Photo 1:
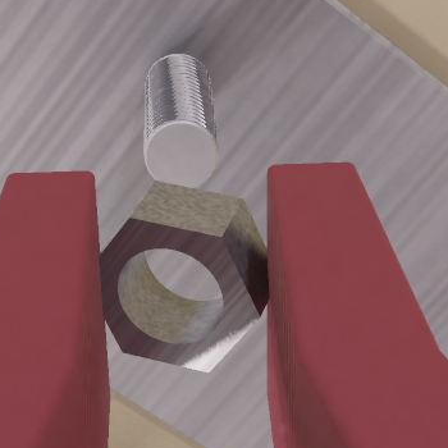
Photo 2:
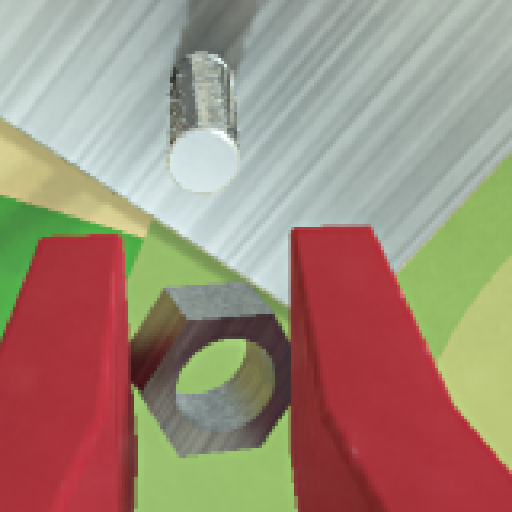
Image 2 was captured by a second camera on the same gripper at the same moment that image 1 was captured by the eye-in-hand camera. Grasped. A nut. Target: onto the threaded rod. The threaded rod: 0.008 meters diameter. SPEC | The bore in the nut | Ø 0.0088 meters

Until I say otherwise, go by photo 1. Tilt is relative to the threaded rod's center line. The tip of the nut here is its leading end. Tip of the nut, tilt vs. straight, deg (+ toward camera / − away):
4°
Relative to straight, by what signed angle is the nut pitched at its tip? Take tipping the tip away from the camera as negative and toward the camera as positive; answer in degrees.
+4°
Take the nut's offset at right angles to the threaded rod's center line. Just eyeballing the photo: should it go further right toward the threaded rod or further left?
It should go further left.
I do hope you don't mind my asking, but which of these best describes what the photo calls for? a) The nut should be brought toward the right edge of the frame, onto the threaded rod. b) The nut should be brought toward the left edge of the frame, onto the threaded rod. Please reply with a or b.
b
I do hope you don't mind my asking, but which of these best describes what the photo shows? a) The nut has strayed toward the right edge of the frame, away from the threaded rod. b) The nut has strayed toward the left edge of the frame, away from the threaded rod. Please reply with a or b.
a
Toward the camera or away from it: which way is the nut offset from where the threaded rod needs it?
Toward
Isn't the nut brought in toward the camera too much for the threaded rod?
Yes
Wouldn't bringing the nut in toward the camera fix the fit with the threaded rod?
No
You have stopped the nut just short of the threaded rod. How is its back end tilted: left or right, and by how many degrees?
Left, 18°
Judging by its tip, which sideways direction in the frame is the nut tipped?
Right
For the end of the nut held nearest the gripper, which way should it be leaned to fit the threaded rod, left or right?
right
